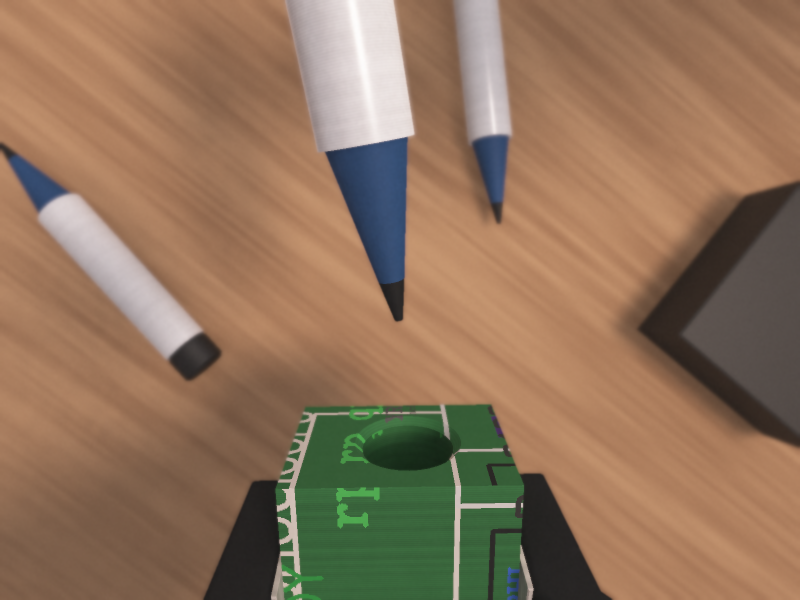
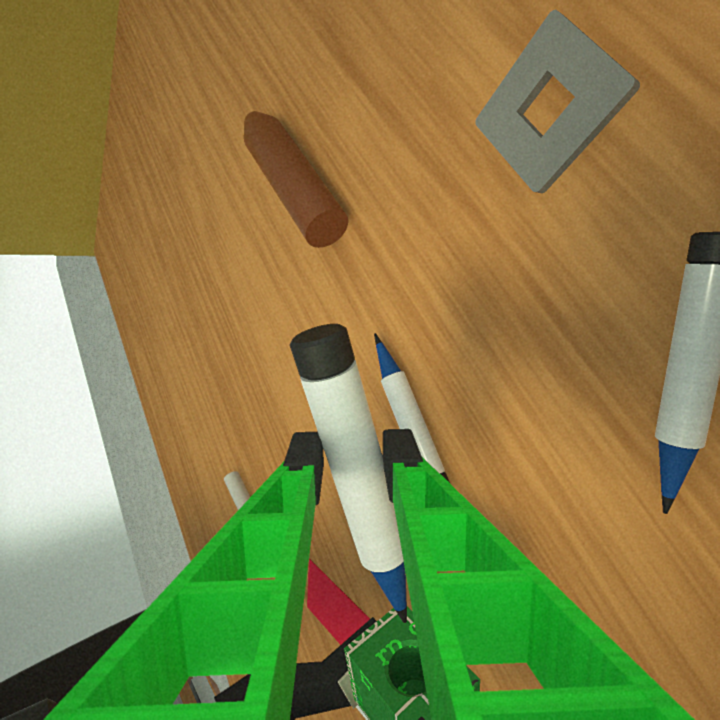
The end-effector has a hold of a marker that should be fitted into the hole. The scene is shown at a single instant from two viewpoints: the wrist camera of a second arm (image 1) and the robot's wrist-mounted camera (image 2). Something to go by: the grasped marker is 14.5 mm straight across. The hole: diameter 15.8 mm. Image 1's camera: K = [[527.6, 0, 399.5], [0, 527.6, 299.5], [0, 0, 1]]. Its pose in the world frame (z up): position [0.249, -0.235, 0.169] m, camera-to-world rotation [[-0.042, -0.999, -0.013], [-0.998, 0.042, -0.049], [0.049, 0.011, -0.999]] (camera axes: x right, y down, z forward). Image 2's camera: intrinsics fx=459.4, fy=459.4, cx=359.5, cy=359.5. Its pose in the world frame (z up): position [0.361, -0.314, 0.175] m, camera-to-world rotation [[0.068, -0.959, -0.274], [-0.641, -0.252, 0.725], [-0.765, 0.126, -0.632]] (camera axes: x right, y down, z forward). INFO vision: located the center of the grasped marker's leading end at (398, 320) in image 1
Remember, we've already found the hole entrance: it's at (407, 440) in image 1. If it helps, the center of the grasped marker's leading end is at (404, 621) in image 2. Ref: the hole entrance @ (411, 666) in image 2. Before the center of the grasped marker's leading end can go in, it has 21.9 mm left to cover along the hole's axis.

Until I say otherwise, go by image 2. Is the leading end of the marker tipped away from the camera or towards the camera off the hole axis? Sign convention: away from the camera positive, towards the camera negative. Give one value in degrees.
-5
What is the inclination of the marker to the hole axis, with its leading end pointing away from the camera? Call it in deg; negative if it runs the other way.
-5
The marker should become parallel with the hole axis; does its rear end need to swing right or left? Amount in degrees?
8 degrees right
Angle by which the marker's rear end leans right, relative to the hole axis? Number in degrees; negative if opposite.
-8
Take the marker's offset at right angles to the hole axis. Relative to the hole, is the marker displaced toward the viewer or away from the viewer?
Away from the viewer
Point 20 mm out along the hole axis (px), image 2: (408, 628)
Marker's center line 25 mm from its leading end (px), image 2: (386, 560)
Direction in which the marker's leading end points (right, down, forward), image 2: [0.25, 0.91, 0.34]
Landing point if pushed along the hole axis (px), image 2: (409, 663)
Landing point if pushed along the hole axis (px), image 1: (400, 440)
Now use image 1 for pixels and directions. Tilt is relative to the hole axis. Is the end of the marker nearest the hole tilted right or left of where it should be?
right
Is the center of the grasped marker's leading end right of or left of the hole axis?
Left
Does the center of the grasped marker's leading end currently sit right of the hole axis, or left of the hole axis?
Left
